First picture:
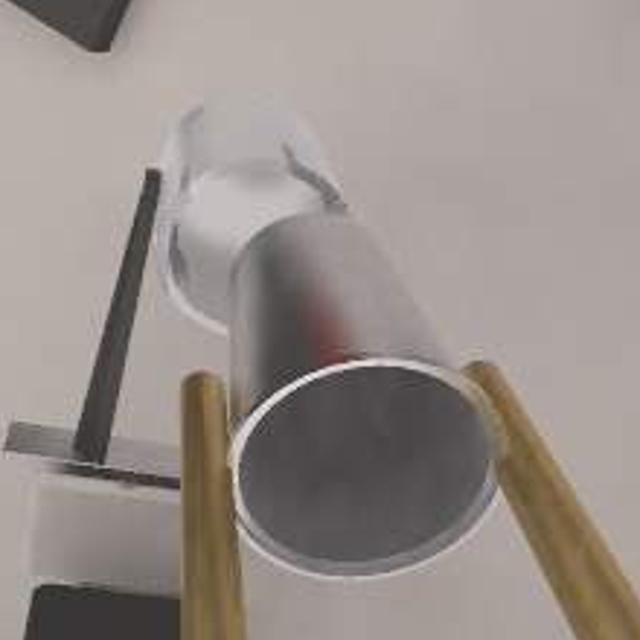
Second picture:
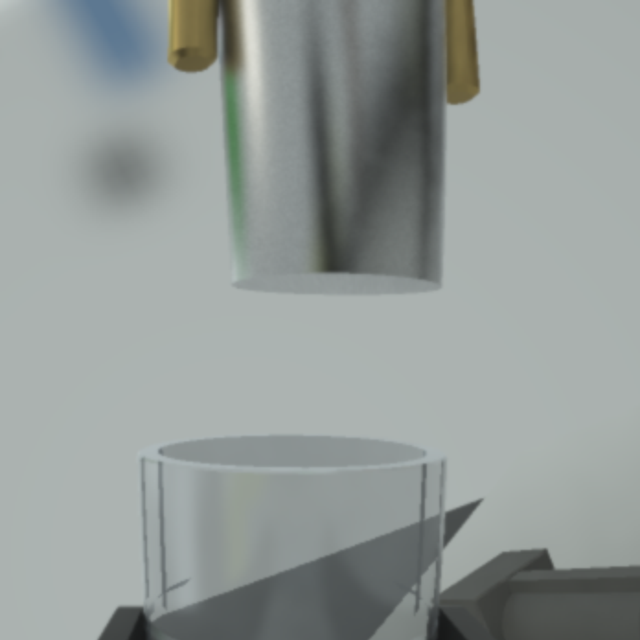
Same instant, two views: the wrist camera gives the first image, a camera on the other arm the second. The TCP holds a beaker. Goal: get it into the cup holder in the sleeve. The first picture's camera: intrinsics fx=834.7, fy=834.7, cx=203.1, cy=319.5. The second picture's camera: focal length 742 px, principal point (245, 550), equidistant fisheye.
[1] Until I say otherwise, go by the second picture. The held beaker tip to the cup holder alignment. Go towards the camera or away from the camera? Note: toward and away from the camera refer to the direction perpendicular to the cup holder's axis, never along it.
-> Towards

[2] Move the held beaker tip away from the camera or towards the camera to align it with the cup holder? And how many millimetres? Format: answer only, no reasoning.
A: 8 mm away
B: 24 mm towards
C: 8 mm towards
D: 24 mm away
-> C

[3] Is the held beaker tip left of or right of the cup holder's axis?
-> Right

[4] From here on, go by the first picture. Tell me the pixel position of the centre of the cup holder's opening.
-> (256, 253)

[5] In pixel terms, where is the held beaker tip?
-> (309, 287)

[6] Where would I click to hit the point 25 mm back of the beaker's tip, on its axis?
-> (326, 345)

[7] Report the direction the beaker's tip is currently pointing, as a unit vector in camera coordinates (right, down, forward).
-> [-0.03, -0.50, 0.86]

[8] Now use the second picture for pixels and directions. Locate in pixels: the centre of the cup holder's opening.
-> (292, 448)

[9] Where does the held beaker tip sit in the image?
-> (336, 285)

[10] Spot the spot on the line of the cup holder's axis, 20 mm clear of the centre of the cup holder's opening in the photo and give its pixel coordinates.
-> (292, 330)

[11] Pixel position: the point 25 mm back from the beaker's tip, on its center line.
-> (335, 150)

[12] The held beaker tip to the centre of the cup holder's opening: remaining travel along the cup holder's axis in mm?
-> 28 mm

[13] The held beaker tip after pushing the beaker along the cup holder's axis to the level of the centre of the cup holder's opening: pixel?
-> (336, 444)

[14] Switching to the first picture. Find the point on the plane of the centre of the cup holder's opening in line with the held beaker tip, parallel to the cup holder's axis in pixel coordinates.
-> (293, 236)
